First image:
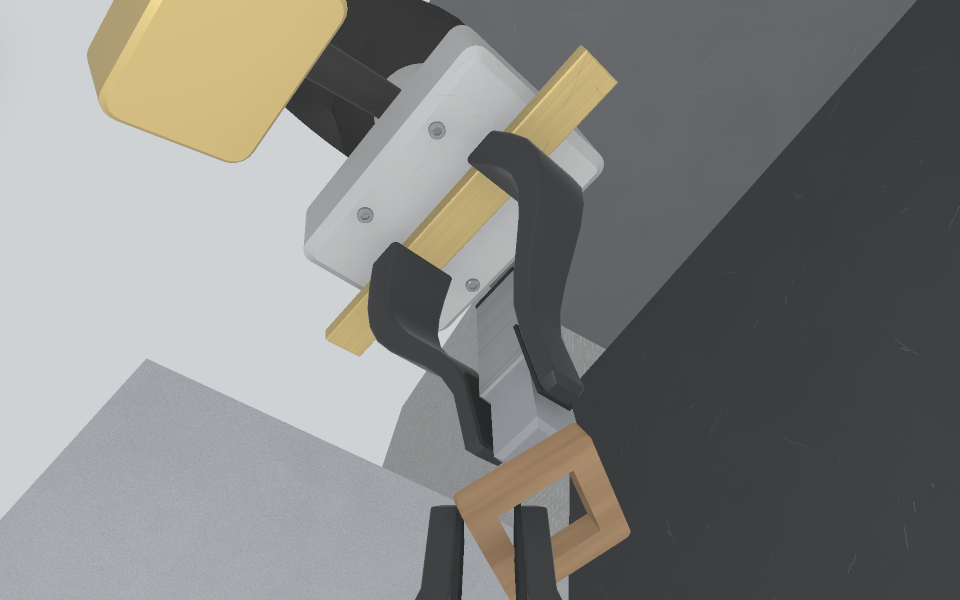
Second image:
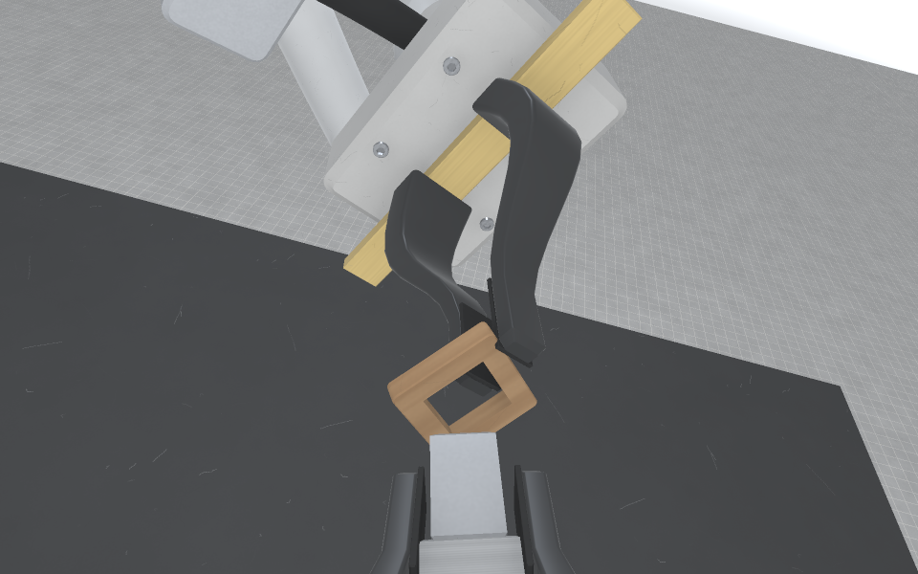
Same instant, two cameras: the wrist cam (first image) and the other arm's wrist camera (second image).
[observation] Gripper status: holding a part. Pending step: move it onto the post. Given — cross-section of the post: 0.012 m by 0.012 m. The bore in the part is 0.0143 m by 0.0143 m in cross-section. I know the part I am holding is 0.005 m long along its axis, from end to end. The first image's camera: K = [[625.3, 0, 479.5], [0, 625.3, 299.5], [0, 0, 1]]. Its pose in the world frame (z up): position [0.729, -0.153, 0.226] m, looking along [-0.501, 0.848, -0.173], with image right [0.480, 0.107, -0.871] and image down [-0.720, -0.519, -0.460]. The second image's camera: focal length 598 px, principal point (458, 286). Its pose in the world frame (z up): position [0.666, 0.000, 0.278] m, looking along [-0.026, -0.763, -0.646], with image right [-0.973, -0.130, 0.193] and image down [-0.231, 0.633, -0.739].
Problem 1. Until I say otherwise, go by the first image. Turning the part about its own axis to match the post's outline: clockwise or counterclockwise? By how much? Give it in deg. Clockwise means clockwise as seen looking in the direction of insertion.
Counterclockwise, 26°
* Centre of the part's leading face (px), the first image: (539, 506)
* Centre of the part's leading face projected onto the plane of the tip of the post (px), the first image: (533, 463)
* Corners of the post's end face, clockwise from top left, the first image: (503, 460), (538, 427), (576, 455), (540, 486)
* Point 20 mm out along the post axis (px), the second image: (458, 371)

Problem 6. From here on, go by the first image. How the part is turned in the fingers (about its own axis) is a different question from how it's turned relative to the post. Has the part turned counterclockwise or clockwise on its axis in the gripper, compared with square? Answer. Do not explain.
Counterclockwise

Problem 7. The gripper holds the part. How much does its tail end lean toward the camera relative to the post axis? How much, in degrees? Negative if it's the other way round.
3

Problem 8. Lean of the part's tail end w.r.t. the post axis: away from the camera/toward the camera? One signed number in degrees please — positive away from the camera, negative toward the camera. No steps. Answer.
-3
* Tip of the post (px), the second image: (462, 448)
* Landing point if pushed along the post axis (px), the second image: (472, 448)

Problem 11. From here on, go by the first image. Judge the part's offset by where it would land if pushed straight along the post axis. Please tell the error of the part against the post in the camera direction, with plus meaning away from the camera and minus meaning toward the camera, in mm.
+1 mm

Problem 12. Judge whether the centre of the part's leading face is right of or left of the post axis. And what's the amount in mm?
Left, 1 mm

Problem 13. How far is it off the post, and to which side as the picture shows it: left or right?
1 mm to the left
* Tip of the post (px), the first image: (539, 457)
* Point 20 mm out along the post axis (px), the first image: (552, 538)
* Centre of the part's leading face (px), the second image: (468, 402)
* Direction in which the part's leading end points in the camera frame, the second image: [0.32, 0.46, -0.83]

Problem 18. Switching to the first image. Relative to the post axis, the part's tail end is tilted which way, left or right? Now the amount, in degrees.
Right, 18°

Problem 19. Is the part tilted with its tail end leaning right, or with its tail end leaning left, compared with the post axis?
Right
